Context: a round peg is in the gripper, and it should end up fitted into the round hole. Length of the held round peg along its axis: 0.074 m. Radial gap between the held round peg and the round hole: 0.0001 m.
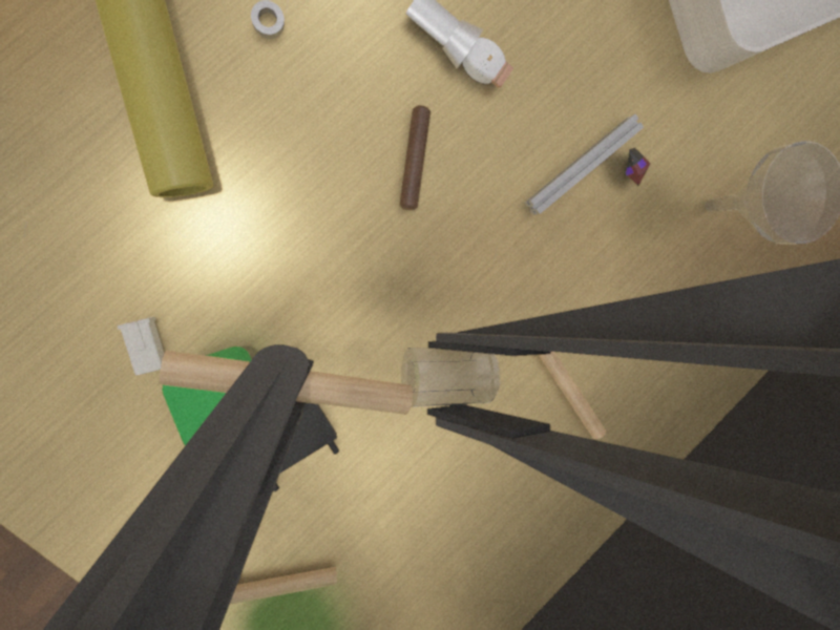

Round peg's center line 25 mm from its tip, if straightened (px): (331, 403)
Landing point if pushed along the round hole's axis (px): (410, 399)
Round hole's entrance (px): (409, 377)
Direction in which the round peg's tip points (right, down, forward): [0.94, 0.17, 0.30]
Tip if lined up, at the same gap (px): (406, 377)
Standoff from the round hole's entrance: 1.0 mm
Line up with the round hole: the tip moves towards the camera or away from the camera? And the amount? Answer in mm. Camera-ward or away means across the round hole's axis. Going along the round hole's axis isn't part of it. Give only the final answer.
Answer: 0.0 mm
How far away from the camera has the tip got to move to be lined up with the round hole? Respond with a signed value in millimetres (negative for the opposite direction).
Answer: 0.0
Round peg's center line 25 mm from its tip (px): (332, 389)
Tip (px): (407, 399)
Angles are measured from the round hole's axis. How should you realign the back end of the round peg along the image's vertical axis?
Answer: Tilt it down
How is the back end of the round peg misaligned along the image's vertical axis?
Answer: Tilted up
